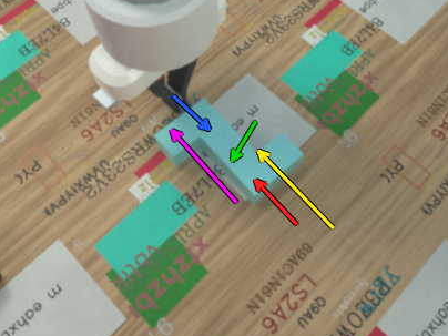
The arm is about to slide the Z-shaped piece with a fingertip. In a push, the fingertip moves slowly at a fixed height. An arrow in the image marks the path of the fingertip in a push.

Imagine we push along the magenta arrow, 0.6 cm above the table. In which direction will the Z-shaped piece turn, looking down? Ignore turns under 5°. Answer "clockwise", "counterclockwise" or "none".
clockwise
